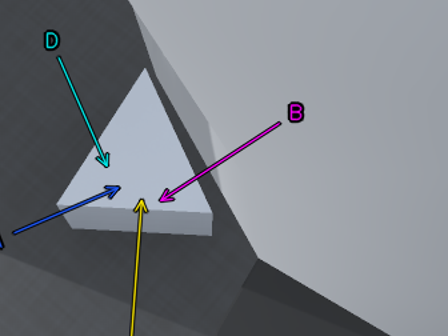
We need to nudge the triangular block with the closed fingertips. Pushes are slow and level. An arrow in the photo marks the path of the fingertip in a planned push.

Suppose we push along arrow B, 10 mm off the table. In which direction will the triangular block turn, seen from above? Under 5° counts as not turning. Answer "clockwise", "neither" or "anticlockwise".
clockwise
